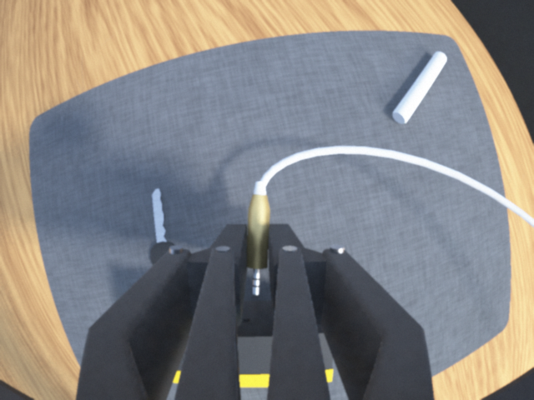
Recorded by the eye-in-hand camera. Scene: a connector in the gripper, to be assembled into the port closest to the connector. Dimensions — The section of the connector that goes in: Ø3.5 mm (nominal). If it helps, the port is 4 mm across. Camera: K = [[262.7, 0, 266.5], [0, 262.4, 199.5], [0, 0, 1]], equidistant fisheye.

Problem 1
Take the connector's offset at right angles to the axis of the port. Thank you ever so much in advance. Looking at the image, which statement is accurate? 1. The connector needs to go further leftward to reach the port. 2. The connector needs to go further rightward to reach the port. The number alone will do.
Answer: 1
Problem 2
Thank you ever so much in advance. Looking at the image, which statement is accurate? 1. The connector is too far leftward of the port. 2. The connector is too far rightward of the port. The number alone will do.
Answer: 2
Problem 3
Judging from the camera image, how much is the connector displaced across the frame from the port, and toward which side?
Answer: 5.0 mm toward the right
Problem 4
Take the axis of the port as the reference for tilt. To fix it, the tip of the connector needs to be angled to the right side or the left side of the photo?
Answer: It needs to be angled to the right side.
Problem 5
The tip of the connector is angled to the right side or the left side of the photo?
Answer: It is angled to the left side.
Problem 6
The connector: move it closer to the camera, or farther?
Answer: Closer
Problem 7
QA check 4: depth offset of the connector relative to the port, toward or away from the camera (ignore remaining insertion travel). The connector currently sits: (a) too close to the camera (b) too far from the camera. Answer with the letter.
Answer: b
